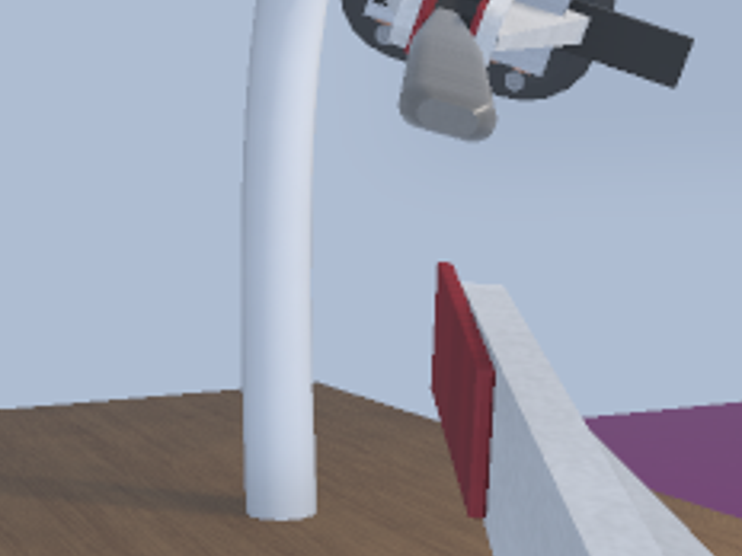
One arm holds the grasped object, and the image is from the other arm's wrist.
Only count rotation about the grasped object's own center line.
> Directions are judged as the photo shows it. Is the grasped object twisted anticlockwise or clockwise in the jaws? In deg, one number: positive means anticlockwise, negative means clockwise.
4.1
